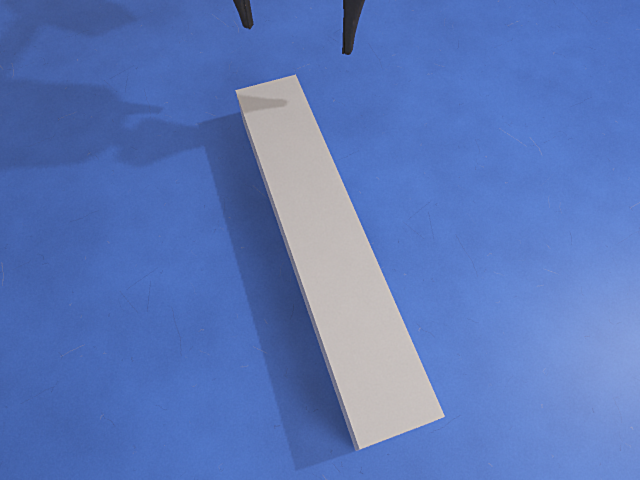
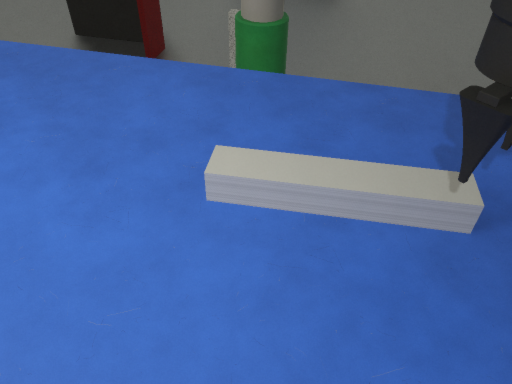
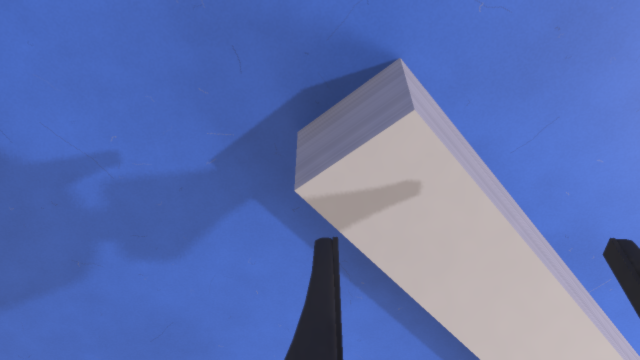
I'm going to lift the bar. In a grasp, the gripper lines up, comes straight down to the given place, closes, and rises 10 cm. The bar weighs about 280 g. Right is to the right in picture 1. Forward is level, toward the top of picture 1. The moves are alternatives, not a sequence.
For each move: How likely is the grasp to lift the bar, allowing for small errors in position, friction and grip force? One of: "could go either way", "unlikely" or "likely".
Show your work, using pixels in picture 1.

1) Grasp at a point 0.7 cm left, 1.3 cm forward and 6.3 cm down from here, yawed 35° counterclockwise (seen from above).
Open fingertips: (253, 107) and (332, 92)
Their height above the table: 0.8 cm
Way in: a finger hits the bar at (248, 87).
Answer: unlikely

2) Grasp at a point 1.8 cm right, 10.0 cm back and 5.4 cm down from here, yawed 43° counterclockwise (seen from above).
Open fingertips: (283, 250) and (374, 217)
Their height above the table: 1.7 cm
Way in: clear.
The fingers overlap it by 1.5 cm from their tips.
Width at the pads: 4.2 cm
Once gripped, the pads press on it head-on.
Weight: about 280 g
Center of mass: (321, 236), 0.2 cm horizontally from the middle of where it's gripped
The pads can hold that.
Answer: likely

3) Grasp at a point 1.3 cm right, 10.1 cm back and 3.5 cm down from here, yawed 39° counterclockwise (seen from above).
Open fingertips: (269, 233) and (368, 204)
Their height above the table: 3.6 cm
Way in: clear.
Between the pads: nothing. They close 0.4 cm short of it.
Answer: unlikely

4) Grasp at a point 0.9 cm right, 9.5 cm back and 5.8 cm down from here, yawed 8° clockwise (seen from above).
Open fingertips: (273, 209) and (355, 250)
Their height above the table: 1.3 cm
Way in: a finger hits the bar at (361, 233).
Answer: unlikely

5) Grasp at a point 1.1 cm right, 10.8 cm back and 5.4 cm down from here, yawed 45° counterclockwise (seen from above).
Open fingertips: (270, 263) and (361, 226)
Their height above the table: 1.8 cm
Way in: clear.
The fingers overlap it by 1.4 cm from their tips.
Width at the pads: 4.2 cm
Once gripped, the pads press on it about 5° from head-on.
Weight: about 280 g
Center of mass: (321, 236), 0.5 cm horizontally from the middle of where it's gripped
The pads can hold that.
Answer: likely

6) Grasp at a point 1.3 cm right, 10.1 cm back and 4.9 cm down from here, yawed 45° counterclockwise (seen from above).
Open fingertips: (274, 249) and (365, 213)
Their height above the table: 2.2 cm
Way in: clear.
The fingers overlap it by 1.0 cm from their tips.
Width at the pads: 4.2 cm
Once gripped, the pads press on it about 5° from head-on.
Weight: about 280 g
Center of mass: (321, 236), 0.1 cm horizontally from the middle of where it's gripped
The pads can hold that.
Answer: likely
